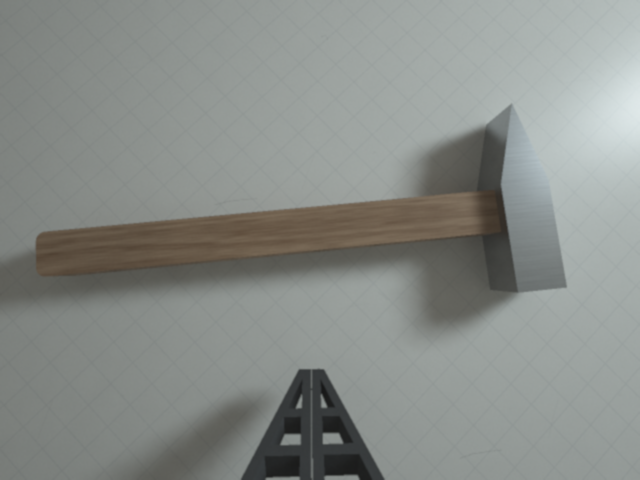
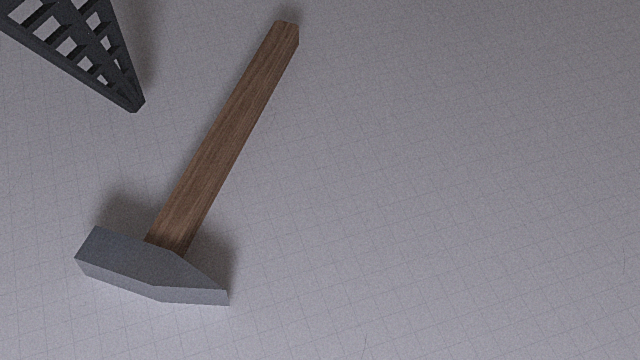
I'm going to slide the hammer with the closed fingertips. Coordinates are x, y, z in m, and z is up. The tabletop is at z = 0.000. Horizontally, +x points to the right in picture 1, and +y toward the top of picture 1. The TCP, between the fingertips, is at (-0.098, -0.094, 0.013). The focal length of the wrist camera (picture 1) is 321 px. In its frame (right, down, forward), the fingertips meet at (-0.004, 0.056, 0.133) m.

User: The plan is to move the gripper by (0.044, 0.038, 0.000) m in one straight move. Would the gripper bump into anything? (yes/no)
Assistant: no

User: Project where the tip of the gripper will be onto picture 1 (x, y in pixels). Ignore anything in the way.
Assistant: (413, 282)

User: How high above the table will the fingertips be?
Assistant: 0.013 m
